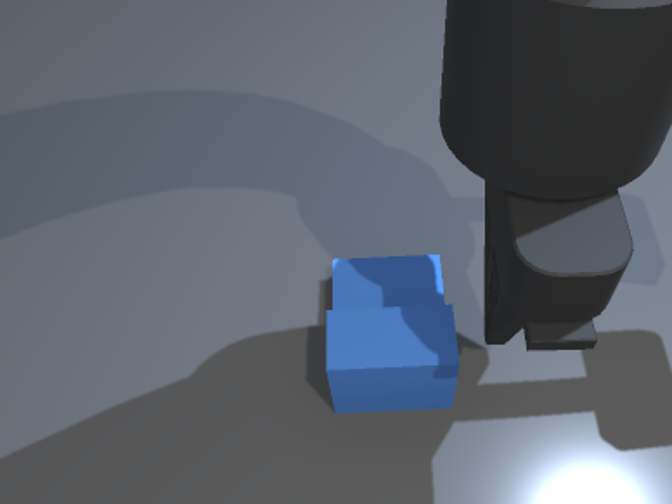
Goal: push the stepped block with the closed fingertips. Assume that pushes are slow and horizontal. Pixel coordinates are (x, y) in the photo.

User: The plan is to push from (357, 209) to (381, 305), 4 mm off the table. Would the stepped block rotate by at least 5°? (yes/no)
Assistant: no

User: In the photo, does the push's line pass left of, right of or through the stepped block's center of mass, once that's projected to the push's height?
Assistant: Through it

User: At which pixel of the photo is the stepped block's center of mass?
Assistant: (390, 338)
